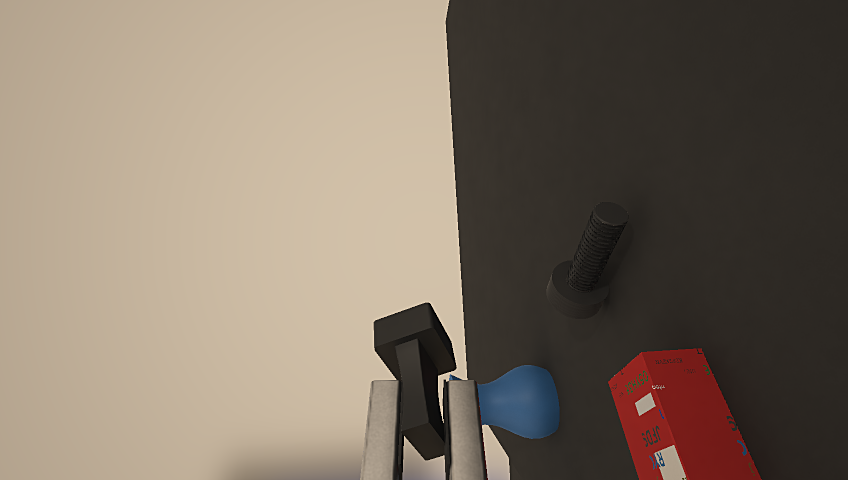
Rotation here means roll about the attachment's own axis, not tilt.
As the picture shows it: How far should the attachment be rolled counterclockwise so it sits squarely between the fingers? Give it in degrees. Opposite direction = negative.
-21
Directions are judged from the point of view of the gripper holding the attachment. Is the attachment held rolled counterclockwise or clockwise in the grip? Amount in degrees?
counterclockwise, 21 degrees
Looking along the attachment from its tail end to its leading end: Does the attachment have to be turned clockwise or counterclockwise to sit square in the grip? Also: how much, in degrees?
clockwise, 21 degrees
